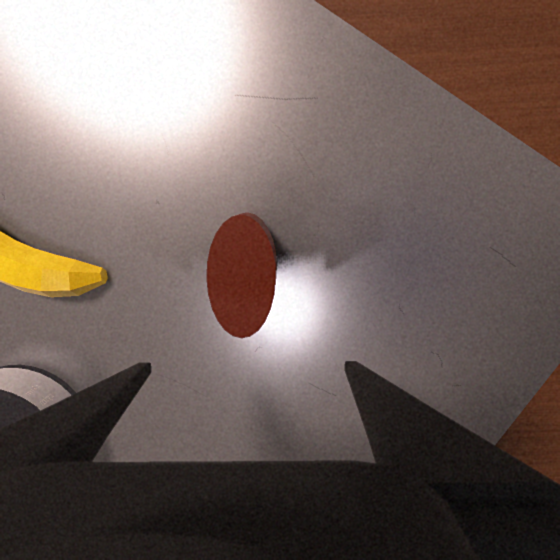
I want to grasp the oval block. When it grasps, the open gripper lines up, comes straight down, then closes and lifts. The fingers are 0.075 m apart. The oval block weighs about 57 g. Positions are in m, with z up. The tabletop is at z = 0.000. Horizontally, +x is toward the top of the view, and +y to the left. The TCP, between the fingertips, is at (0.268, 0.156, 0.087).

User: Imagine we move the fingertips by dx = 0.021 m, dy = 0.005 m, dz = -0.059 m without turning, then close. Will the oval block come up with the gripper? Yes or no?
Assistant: Yes
